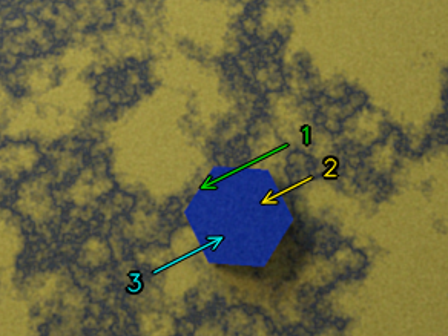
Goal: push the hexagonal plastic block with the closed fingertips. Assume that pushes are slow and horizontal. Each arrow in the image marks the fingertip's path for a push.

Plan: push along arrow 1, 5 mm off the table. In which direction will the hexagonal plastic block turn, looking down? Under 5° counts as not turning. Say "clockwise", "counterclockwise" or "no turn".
counterclockwise

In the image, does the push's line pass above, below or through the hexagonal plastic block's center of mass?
Above it

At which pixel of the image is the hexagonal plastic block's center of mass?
[237, 215]

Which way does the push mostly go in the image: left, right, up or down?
left

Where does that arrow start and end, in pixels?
From [287, 144] to [201, 187]
